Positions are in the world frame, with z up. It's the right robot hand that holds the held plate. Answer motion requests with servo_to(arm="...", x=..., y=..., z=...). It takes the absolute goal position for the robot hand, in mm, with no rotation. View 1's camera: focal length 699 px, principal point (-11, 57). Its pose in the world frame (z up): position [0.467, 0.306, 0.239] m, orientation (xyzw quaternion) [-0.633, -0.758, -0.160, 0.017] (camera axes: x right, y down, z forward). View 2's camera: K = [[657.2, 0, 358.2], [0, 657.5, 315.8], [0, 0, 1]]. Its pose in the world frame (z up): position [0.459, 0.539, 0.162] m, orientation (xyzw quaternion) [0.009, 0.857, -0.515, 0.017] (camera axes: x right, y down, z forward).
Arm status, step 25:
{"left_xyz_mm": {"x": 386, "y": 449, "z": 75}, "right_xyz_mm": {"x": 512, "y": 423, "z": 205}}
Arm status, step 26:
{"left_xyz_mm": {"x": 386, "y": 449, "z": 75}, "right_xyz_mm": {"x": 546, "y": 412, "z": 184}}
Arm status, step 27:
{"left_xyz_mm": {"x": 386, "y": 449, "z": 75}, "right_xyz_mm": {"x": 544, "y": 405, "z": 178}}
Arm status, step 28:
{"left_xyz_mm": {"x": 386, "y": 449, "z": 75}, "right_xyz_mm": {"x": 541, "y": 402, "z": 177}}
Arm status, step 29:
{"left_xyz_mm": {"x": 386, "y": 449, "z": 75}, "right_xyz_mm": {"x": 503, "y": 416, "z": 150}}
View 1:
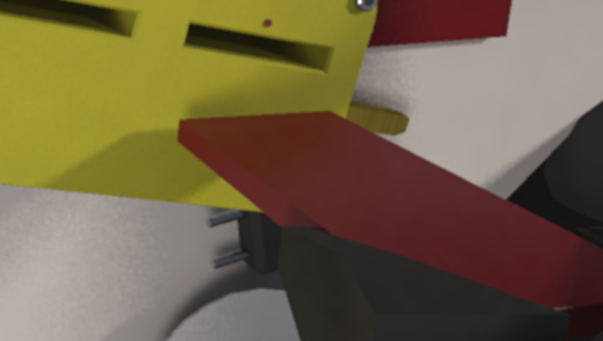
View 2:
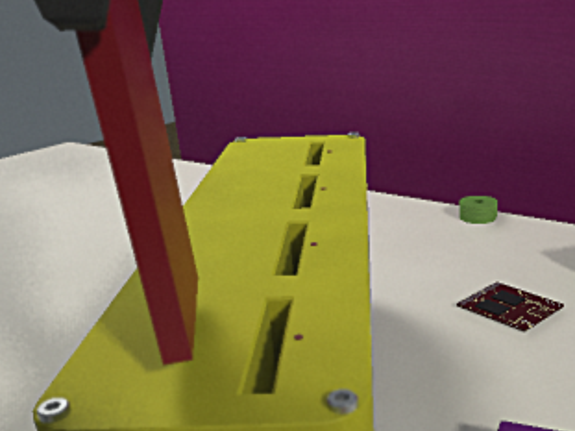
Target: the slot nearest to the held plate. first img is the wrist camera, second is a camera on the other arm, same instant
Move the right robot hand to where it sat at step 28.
servo_to(arm="right", x=541, y=402, z=177)
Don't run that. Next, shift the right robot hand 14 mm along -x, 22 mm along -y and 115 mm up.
servo_to(arm="right", x=489, y=394, z=265)
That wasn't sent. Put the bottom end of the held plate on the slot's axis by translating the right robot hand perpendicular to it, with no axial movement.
servo_to(arm="right", x=485, y=416, z=150)
